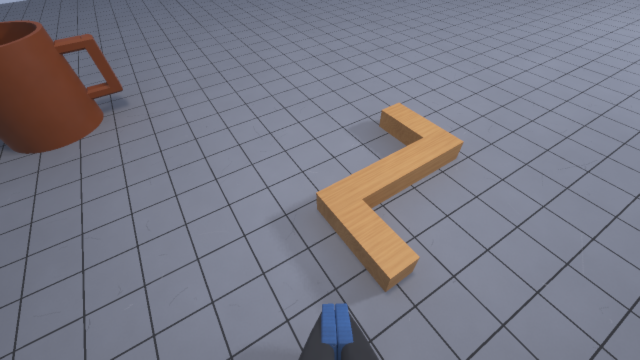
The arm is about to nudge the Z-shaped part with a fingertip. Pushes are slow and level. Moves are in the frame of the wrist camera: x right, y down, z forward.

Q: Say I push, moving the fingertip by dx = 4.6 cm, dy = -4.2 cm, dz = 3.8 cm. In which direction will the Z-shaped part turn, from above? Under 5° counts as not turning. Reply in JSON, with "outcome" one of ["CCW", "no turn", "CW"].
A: {"outcome": "CCW"}

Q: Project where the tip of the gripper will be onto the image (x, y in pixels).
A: (409, 218)

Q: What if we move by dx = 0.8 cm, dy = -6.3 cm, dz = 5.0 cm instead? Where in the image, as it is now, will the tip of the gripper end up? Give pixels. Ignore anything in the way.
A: (343, 183)
